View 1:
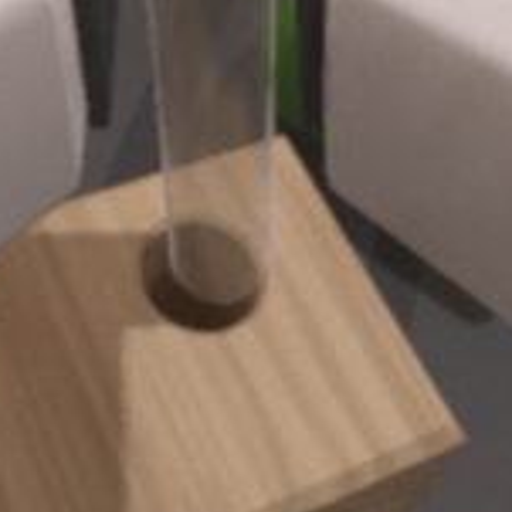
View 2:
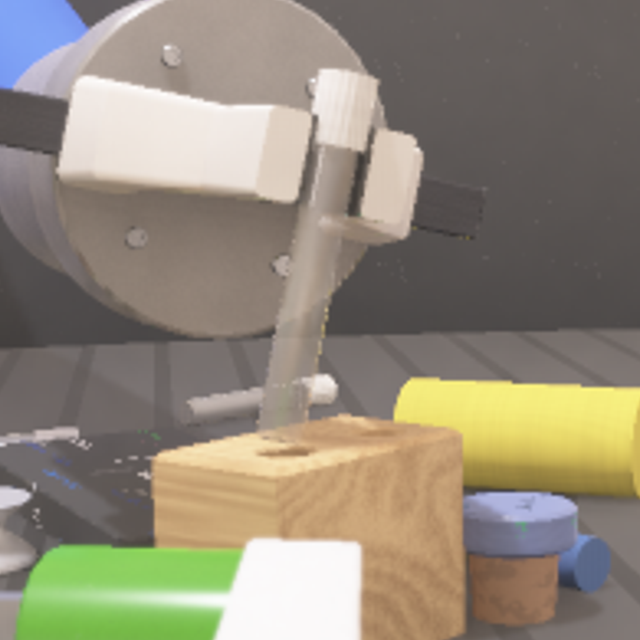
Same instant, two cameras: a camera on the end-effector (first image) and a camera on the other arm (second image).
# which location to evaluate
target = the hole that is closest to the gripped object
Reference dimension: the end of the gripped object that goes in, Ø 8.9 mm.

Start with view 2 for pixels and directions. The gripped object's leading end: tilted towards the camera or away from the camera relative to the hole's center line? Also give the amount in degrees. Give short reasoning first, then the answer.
If it were straight, the gripped object would be seen about 80° from end-on
It's seen about 85° from end-on
Its tail end leans 85 - 80 = 5° away from the camera, so its leading end points towards the camera
So: Towards, 5°
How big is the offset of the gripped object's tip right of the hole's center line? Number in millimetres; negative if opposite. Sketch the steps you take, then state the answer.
Leading end at (278, 440), hole at (286, 451)
Gap along the axis ≈ 2.3 mm
Pushed straight in, it lands at (279, 452)
Its miss has a component of 7.0 px left
Scale that way ≈ 5.32 px/mm
Offset = 7.0 / 5.32 = 1.3 mm
So: -1.3
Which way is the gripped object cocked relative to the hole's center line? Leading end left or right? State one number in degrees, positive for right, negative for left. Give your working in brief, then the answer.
Leading end at (278, 440)
50 mm back along its center line: (329, 178)
If it were straight, that would be at (272, 173)
The difference has a component of 56.8 px right
At about 5.41 px/mm, that's 56.8 / 5.41 = 10.5 mm
Its tail end leans asin(10.5 / 50) = 12° that way, so its leading end points left
So: -12
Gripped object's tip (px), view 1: (222, 261)
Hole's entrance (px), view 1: (201, 272)
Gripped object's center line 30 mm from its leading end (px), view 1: (212, 32)
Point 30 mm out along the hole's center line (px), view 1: (279, 54)
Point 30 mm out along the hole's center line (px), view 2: (282, 293)
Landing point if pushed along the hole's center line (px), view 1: (216, 275)
